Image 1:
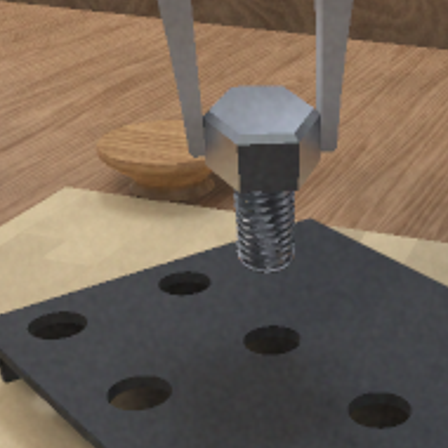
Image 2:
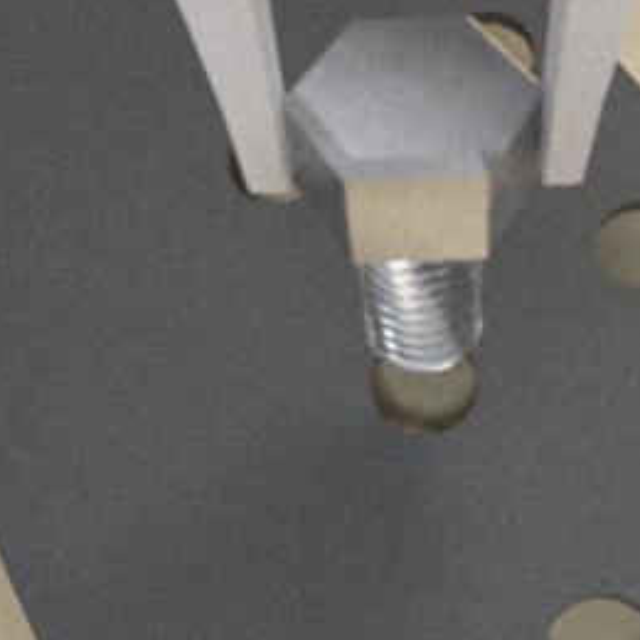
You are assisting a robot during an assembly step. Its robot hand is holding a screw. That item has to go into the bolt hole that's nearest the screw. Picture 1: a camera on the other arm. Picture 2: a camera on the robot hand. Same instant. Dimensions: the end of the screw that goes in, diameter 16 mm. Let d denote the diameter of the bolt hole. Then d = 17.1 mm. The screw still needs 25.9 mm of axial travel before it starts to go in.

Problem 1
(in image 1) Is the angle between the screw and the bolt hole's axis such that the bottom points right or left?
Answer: left

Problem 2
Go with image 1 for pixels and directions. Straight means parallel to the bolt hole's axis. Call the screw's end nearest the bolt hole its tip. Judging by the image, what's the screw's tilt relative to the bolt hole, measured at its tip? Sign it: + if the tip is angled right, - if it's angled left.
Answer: -1.5°

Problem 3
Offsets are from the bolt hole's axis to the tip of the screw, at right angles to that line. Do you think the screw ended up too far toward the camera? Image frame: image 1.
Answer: No

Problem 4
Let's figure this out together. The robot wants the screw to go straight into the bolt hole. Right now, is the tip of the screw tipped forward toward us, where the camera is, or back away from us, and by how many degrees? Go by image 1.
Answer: Back away from us, 13.3 degrees.

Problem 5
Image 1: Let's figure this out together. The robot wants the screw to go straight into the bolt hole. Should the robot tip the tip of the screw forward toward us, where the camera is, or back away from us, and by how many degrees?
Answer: Forward toward us, 13.3 degrees.
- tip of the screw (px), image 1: [266, 256]
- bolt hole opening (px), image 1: [272, 339]
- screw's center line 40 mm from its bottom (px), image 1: [262, 124]
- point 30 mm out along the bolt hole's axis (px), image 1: [266, 244]
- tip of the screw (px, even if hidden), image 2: [423, 326]
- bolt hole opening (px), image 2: [424, 381]
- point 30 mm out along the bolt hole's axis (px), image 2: [422, 304]
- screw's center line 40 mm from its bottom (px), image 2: [413, 110]
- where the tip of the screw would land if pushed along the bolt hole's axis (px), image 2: [425, 390]
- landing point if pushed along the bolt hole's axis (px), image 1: [271, 337]

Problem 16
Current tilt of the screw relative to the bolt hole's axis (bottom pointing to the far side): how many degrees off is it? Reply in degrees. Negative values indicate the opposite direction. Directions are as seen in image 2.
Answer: -13.4
